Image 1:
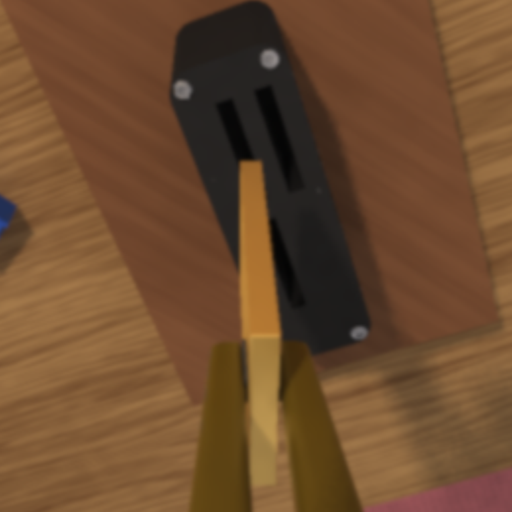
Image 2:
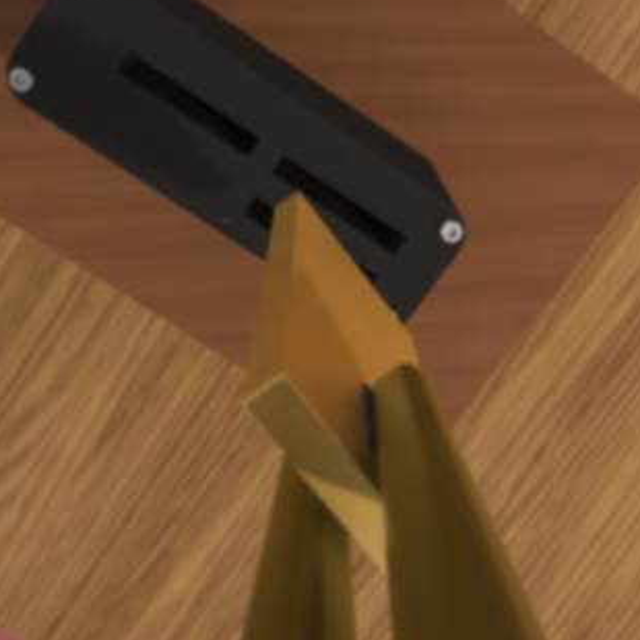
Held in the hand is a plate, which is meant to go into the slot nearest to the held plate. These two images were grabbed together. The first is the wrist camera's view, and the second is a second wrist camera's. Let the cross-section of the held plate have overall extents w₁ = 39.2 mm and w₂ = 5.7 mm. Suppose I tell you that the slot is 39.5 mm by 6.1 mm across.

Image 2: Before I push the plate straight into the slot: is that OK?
No. Roll the plate 19 degrees counterclockwise, as seen from its rear end. Then slide it straight in.
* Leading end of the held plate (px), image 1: (250, 224)
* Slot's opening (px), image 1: (242, 153)
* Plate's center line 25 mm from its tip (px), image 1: (253, 269)
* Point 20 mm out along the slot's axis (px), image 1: (245, 177)
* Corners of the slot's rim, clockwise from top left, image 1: (214, 103), (232, 97), (269, 199), (252, 205)
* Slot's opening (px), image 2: (340, 205)
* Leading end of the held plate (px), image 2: (344, 273)
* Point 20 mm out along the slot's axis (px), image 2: (341, 228)
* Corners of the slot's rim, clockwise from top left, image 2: (284, 154), (407, 237), (394, 255), (271, 173)
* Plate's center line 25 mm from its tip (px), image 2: (349, 320)
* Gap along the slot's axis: 51.5 mm
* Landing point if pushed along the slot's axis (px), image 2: (339, 205)
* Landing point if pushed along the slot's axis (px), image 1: (242, 153)
